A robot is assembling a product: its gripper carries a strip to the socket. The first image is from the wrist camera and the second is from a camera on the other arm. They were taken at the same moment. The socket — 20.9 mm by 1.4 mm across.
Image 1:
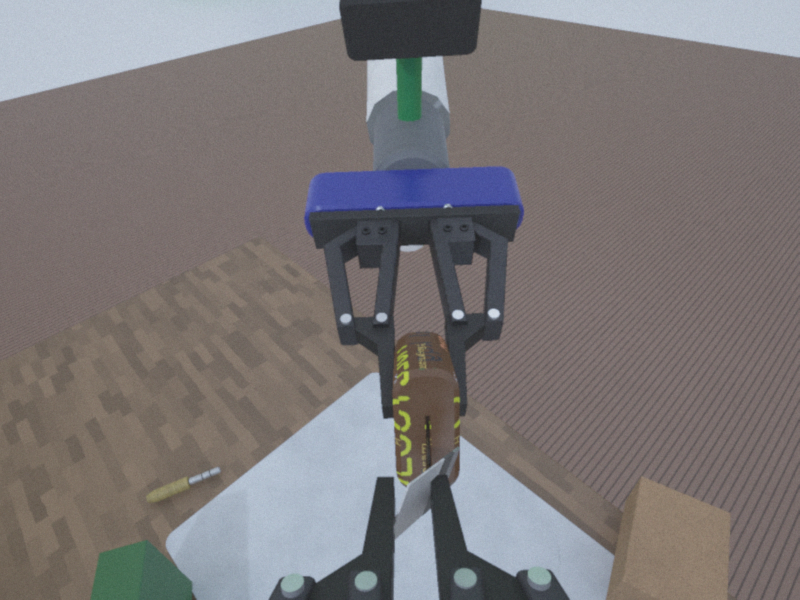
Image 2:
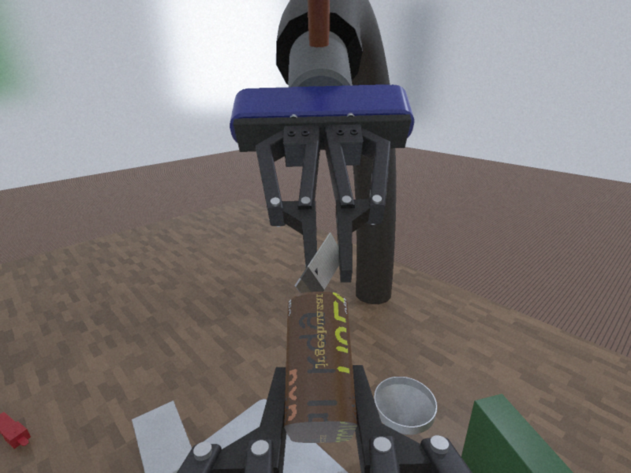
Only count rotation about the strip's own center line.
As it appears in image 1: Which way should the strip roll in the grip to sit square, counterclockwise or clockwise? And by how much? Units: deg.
counterclockwise, 23 deg

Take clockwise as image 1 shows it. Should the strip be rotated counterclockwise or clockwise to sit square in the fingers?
counterclockwise

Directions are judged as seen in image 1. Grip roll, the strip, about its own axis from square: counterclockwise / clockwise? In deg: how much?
clockwise, 23 deg

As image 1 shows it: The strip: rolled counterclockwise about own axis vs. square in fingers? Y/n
no
